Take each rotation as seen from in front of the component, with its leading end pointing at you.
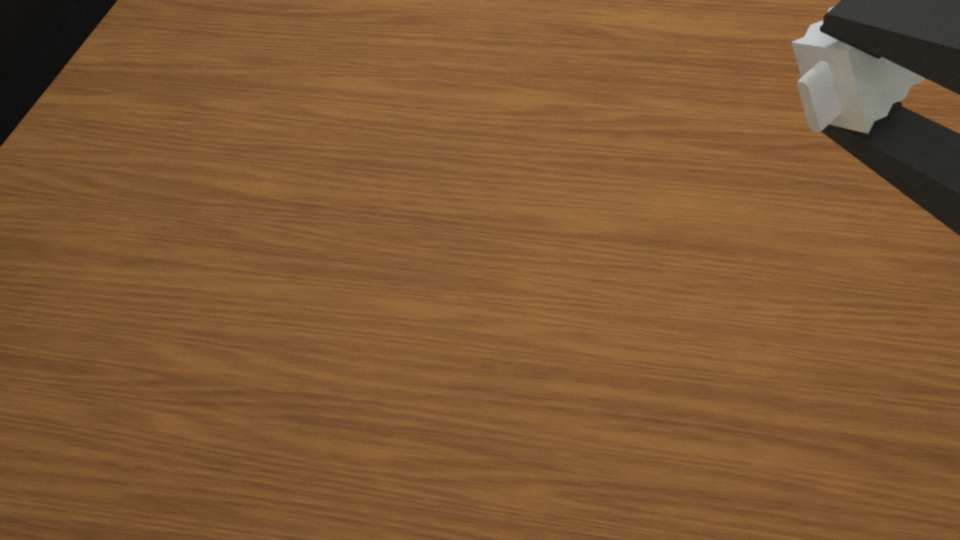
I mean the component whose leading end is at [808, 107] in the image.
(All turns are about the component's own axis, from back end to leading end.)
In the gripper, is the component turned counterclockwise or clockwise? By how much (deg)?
19.8 deg counterclockwise
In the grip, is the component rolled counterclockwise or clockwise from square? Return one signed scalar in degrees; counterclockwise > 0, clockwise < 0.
19.8
